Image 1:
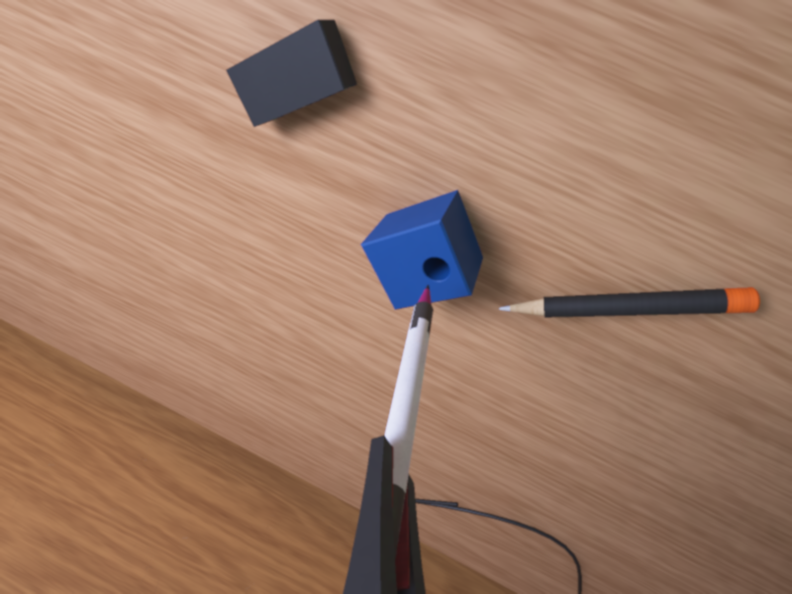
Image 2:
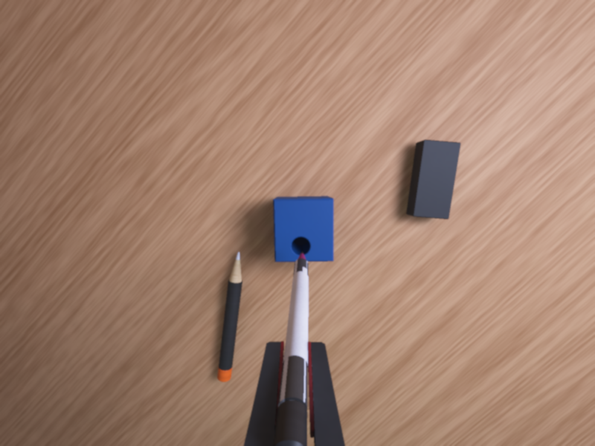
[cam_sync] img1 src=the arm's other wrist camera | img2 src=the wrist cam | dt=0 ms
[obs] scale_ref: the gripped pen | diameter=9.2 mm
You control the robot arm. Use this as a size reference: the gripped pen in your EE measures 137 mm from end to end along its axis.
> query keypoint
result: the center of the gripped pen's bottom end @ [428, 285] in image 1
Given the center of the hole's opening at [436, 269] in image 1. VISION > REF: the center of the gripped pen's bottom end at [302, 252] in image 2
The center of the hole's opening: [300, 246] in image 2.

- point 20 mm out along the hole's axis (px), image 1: [426, 289]
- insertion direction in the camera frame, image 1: [0.33, -0.57, 0.76]
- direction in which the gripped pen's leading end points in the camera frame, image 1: [0.17, -0.57, 0.81]
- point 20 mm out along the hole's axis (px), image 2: [301, 252]
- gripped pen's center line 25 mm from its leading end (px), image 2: [301, 267]
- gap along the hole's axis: 17.4 mm
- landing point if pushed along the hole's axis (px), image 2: [301, 246]
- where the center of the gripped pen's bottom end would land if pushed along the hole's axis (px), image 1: [436, 268]
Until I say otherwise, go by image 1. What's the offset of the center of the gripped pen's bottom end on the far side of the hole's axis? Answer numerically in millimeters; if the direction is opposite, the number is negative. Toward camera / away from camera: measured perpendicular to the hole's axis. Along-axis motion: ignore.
-1.1
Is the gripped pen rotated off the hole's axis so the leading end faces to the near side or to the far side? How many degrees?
4.4 deg to the far side
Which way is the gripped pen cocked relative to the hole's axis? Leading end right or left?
left
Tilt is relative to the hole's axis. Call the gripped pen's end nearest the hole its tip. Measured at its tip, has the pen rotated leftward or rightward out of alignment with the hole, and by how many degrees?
Leftward, 8.1°
